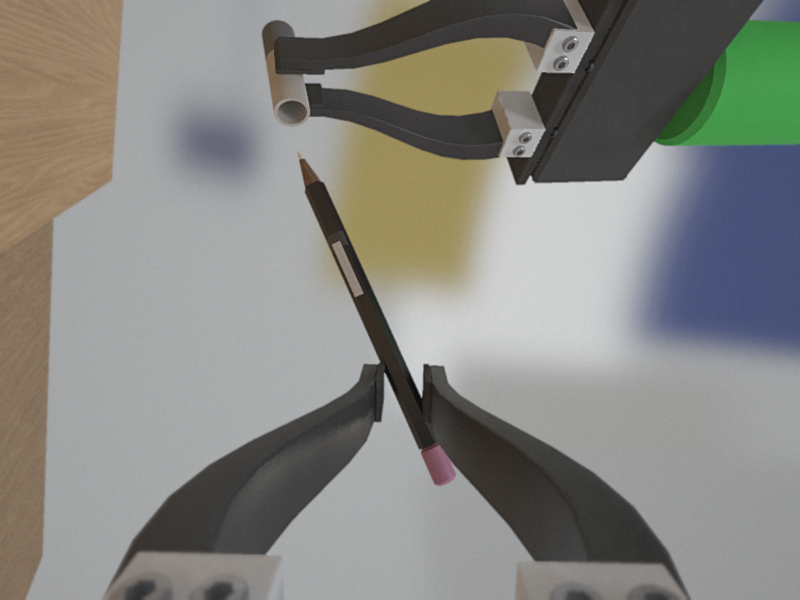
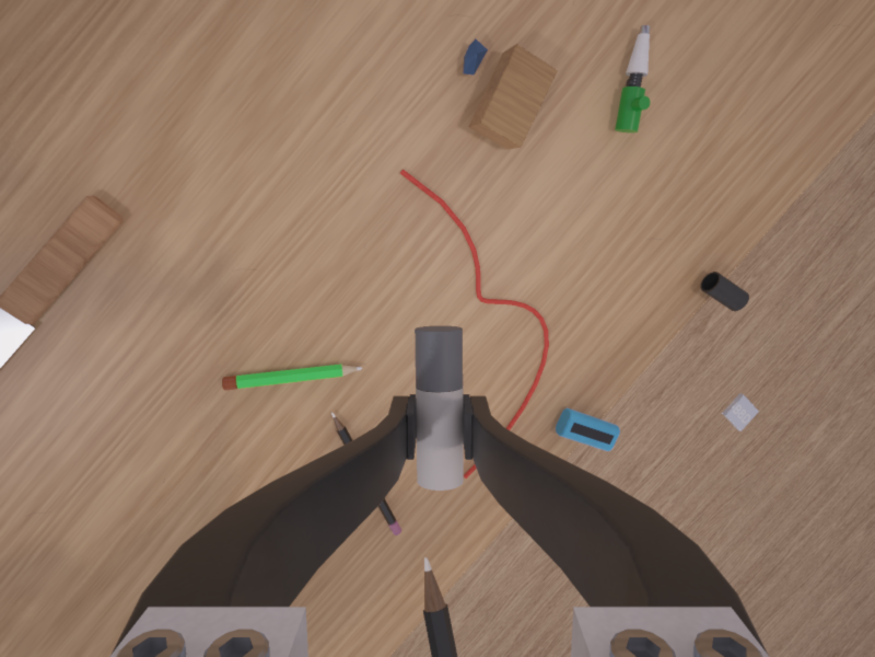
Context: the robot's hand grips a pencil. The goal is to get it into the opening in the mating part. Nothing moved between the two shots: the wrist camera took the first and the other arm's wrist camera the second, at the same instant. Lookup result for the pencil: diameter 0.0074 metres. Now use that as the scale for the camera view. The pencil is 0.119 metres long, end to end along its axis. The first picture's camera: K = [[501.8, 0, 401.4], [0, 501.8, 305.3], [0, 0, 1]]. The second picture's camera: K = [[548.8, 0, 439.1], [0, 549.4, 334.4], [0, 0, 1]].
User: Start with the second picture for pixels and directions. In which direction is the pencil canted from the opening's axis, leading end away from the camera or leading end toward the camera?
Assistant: away
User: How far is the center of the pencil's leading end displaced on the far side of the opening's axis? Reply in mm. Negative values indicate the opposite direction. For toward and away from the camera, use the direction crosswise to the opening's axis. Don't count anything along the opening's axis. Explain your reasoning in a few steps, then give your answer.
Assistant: The second picture: leading end at (425, 557), opening at (440, 480)
The first picture: leading end at (298, 151), opening at (292, 112)
Let g be the gap along the axis, d the offset away from the second picture's camera, and s the offset to the right in the second picture
s ≈ -4.6 mm
In the second picture it looks 21.8 mm out along the axis: 0.93 g - 0.38 d - 0.01 s = 21.8
In the first picture it looks -0.3 mm across the axis (right is positive): -0.99 d - 0.12 s = -0.3
Solving: g = 23.7 mm, d = 0.9 mm
=> 0.9
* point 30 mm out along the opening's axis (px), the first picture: (303, 174)
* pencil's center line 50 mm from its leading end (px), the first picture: (356, 280)
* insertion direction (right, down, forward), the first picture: [-0.22, -0.88, 0.43]
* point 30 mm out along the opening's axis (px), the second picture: (441, 578)
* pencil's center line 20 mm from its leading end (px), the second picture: (439, 627)
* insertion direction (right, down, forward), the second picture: [-0.01, -0.99, -0.13]
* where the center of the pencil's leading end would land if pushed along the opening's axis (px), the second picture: (424, 480)
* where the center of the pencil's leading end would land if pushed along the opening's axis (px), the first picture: (289, 102)
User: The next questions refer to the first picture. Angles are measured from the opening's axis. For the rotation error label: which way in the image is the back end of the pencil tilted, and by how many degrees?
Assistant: Right, 13°
